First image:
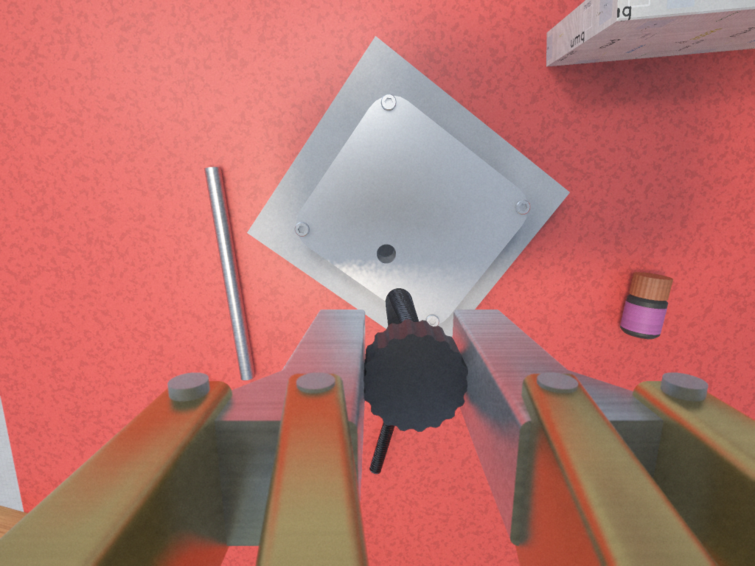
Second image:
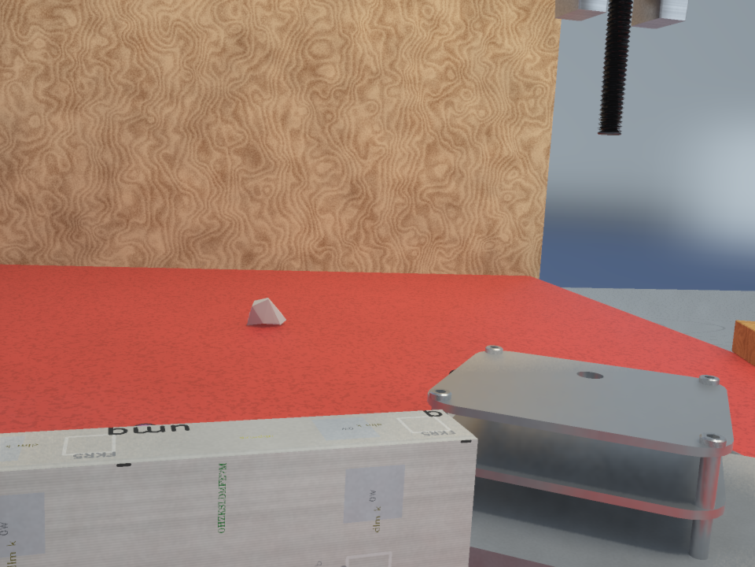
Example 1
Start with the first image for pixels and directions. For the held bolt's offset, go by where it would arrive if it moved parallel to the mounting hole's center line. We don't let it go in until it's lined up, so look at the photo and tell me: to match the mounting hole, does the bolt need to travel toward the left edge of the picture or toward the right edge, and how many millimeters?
Toward the left edge, 1.5 mm
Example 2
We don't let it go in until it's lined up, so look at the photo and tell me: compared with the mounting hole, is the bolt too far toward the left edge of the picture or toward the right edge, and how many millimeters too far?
Toward the right edge, 1.5 mm
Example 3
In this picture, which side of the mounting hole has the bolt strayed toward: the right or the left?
It has strayed toward the right.
